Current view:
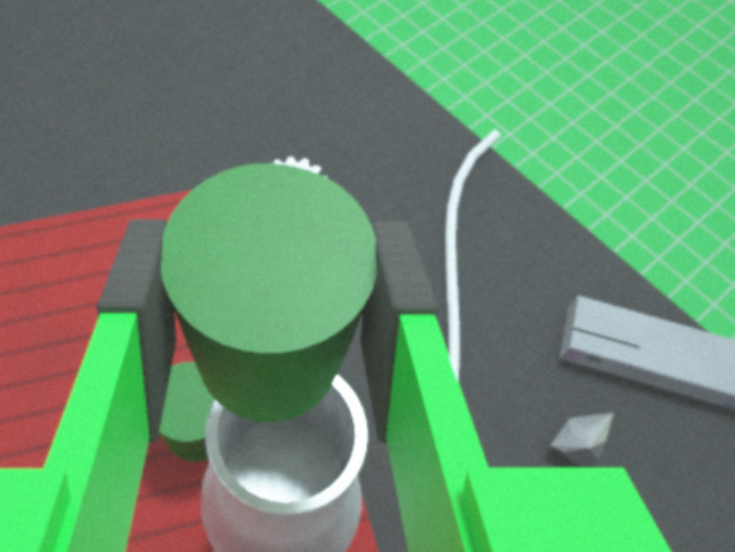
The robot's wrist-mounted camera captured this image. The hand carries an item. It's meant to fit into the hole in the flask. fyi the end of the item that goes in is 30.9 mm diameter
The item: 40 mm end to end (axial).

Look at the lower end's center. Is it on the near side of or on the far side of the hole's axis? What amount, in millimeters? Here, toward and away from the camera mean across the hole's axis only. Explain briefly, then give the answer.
Lower end at [268, 353], hole at [286, 431]
Gap along the axis ≈ 28.3 mm
Pushed straight in, it lands at [268, 400]
Its miss has a component of 30.8 px to the far side
Scale that way ≈ 4.17 px/mm
Offset = 30.8 / 4.17 = 7.4 mm
Answer: Far side, 7.4 mm
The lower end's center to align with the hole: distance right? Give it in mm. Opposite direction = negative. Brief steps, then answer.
Lower end at [268, 353], hole at [286, 431]
Gap along the axis ≈ 28.3 mm
Pushed straight in, it lands at [268, 400]
Its miss has a component of 19.6 px left
Scale that way ≈ 4.33 px/mm
Offset = 19.6 / 4.33 = 4.5 mm
Answer: 4.5
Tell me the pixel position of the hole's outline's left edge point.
[217, 428]
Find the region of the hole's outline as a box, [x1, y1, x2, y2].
[218, 367, 355, 501]
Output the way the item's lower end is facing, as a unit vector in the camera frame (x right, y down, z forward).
[-0.03, 0.44, 0.90]
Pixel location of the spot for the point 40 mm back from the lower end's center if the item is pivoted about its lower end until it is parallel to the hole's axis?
[269, 251]
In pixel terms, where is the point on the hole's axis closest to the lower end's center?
[290, 389]
